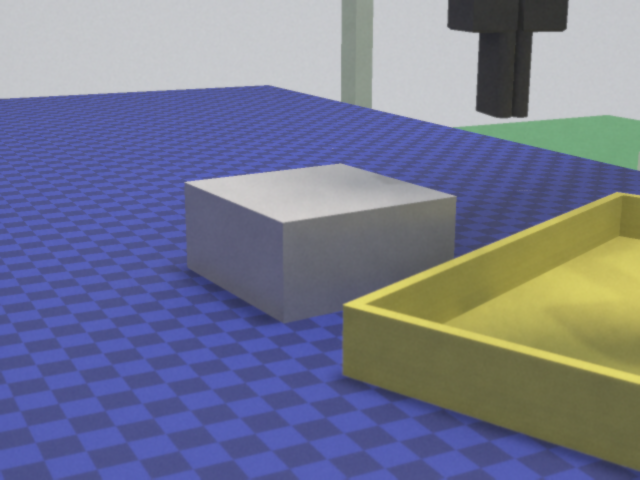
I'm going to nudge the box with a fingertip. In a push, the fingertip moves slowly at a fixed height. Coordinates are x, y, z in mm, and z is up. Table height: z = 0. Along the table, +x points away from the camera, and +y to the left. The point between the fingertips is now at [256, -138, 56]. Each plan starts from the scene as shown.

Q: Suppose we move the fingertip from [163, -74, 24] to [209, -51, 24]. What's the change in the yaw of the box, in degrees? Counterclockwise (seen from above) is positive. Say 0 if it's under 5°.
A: -24

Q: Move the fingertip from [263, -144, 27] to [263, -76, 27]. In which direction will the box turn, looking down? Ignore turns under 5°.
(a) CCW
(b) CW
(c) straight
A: a

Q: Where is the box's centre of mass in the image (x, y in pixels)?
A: [315, 233]

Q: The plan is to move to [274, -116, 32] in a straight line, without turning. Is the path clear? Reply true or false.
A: true

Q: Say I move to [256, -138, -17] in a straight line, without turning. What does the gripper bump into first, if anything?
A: The table
